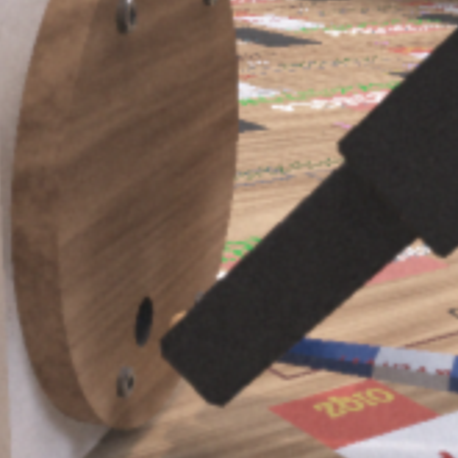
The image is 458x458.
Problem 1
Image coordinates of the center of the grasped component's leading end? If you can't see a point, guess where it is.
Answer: (173, 333)
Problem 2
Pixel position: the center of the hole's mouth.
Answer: (144, 321)
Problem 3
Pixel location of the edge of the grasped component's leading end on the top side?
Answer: (175, 315)
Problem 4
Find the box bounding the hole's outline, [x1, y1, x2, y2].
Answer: [134, 296, 153, 347]
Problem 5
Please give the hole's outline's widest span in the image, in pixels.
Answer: 52 px
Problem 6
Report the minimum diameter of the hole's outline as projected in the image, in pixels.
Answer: 17 px
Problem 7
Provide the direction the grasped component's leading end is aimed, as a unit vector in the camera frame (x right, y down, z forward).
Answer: [-0.95, -0.15, 0.28]
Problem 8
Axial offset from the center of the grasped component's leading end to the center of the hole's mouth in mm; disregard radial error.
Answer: 5 mm
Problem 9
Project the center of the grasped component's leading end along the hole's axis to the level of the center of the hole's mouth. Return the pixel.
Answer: (144, 329)
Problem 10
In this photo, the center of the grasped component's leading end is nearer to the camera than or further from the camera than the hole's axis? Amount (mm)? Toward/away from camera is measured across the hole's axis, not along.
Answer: Further, 1 mm
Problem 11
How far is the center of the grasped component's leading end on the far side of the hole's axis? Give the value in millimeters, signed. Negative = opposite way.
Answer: +1
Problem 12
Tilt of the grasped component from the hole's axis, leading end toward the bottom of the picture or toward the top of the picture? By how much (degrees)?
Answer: Down, 1°
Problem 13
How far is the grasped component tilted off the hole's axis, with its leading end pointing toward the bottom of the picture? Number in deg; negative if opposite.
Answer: +1
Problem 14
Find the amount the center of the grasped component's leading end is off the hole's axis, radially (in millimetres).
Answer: 1 mm
